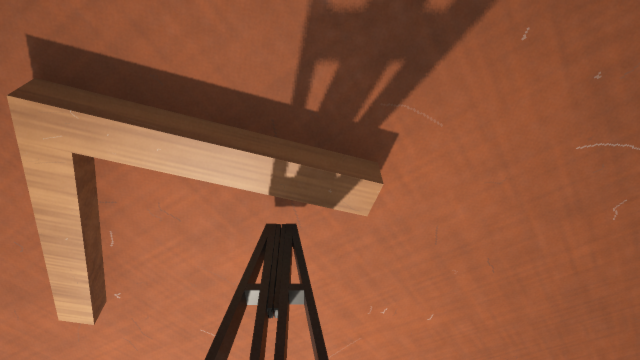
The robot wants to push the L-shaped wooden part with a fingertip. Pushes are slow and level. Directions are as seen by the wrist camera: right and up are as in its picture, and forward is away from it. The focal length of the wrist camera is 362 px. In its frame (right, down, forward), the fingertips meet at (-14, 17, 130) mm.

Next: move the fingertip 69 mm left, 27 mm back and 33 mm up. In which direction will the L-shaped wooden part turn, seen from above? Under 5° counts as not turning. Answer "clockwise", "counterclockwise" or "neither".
counterclockwise
